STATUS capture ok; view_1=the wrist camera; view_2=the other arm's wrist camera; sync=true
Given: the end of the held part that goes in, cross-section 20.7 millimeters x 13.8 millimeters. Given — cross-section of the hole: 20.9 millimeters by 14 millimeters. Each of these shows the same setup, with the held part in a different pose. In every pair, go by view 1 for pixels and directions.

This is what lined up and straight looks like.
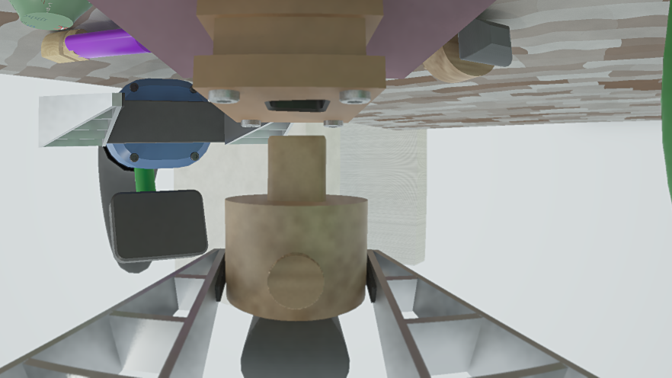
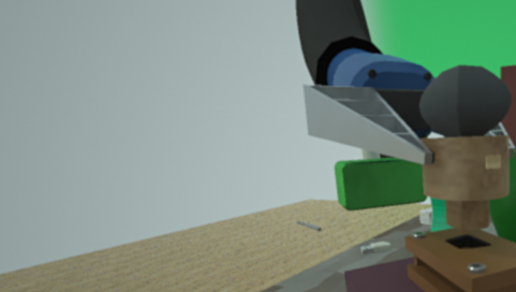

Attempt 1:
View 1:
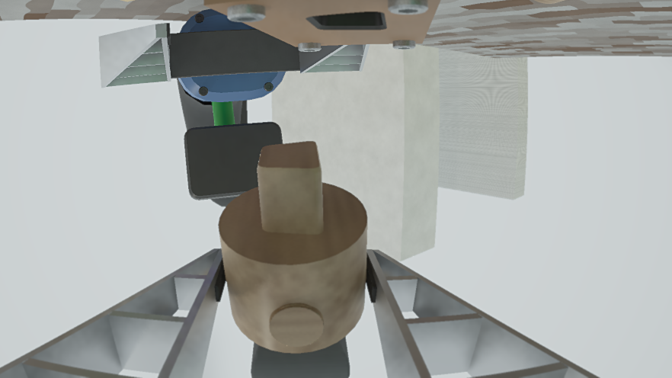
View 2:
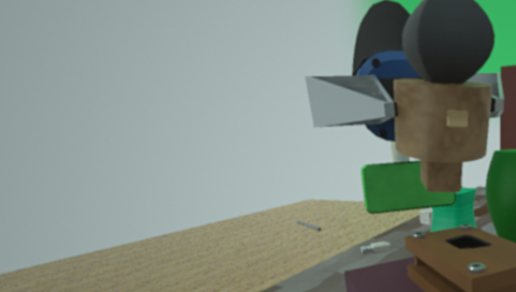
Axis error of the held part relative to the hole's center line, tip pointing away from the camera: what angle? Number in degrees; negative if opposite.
-11

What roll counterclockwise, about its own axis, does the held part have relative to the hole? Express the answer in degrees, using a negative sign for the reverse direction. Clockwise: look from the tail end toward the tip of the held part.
-14
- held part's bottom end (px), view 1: (288, 154)
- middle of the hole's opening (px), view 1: (348, 22)
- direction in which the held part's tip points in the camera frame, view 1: [-0.05, -0.94, -0.33]
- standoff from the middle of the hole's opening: 28.6 mm

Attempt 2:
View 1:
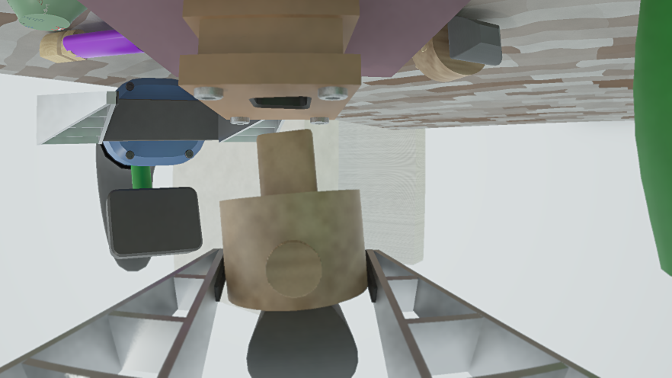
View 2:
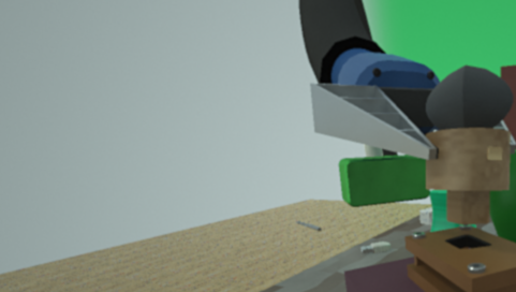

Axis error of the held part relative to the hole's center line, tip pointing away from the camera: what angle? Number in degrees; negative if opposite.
5

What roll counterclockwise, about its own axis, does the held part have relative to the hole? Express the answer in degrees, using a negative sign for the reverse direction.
0
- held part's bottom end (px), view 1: (284, 137)
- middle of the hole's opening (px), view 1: (280, 103)
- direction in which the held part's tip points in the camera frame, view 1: [-0.08, -0.99, 0.11]
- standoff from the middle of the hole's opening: 9.2 mm

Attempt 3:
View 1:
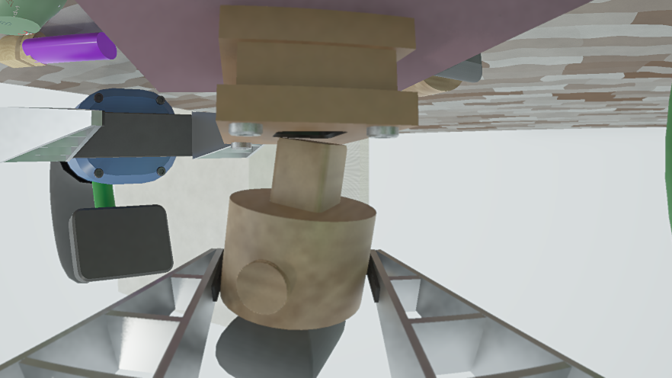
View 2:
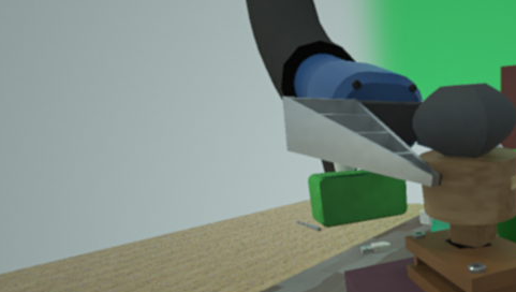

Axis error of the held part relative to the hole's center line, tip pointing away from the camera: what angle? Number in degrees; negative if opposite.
-5

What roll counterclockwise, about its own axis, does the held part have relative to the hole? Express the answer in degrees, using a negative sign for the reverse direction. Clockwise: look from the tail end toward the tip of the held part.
27
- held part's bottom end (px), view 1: (313, 141)
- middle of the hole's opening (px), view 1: (306, 134)
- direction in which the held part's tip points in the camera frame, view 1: [0.13, -0.99, -0.07]
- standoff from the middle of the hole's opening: 1.4 mm

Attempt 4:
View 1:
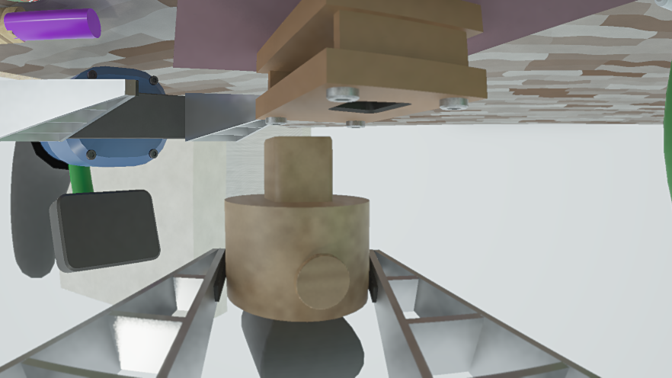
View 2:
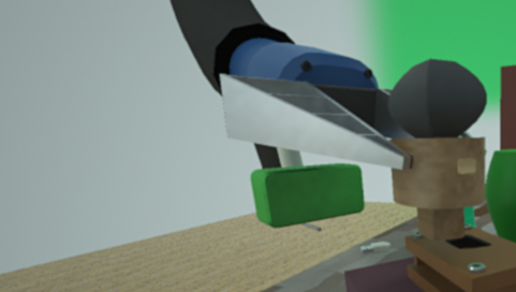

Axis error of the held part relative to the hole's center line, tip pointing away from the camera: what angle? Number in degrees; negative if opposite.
0

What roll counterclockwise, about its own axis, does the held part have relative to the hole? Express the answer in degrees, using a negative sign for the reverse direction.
2
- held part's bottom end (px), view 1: (295, 138)
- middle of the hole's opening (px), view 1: (366, 107)
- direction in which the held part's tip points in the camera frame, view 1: [-0.01, -1.00, 0.01]
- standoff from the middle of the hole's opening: 8.0 mm

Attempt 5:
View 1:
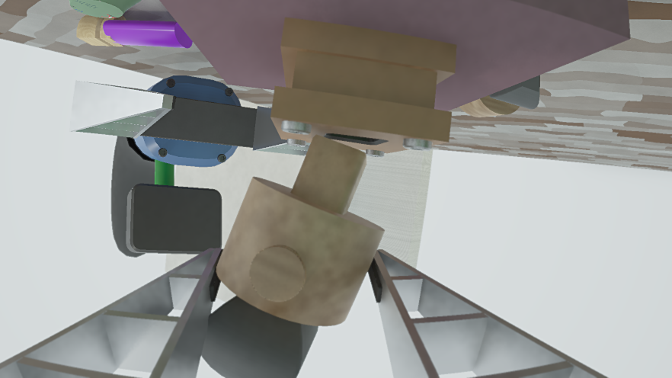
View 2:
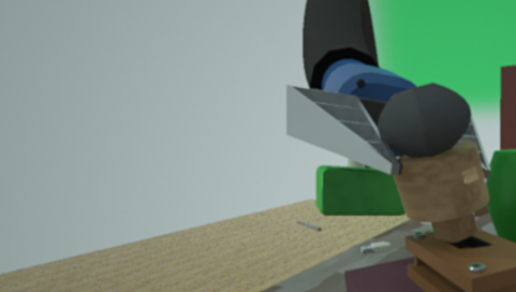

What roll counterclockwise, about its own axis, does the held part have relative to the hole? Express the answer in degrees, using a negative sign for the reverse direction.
11
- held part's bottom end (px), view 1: (342, 147)
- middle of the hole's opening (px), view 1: (353, 139)
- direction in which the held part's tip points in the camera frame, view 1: [0.38, -0.93, 0.02]
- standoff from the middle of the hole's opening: 2.9 mm
